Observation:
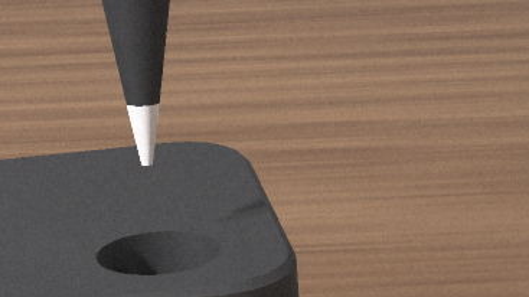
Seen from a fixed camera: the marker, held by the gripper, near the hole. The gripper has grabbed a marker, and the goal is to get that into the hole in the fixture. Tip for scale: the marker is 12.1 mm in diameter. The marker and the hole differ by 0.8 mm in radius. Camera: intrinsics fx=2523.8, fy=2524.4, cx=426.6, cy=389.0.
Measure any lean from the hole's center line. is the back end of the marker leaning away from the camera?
yes

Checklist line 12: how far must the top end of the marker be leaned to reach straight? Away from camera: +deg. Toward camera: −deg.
-6°

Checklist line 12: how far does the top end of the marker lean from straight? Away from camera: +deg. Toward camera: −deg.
6°

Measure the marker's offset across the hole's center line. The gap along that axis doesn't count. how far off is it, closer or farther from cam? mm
farther, 6 mm

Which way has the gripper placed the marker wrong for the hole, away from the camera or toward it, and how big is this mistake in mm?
Away from the camera, 6 mm.

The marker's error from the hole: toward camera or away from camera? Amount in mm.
Away from camera, 6 mm.
